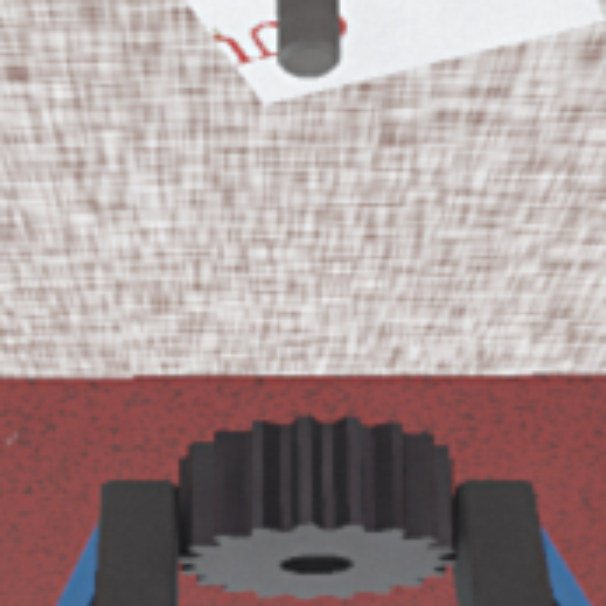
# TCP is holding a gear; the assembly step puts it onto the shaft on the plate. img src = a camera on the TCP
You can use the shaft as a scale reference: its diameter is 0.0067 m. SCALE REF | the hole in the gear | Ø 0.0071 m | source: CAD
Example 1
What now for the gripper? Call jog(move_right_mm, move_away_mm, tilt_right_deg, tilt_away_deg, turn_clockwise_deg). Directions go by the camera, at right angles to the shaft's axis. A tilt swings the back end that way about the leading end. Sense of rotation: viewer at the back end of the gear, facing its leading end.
jog(0.2, 0.1, 0, 0, 0)
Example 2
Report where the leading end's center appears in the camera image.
(314, 463)
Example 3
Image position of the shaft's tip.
(309, 64)
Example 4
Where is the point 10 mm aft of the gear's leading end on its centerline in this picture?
(316, 564)
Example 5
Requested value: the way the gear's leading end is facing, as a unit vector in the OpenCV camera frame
[0.00, -0.97, 0.26]
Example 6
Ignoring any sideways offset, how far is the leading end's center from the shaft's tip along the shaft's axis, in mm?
43.6 mm
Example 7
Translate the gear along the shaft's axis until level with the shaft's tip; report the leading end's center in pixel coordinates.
(307, 64)
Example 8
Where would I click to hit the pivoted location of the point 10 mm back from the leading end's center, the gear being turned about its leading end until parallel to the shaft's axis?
(316, 564)
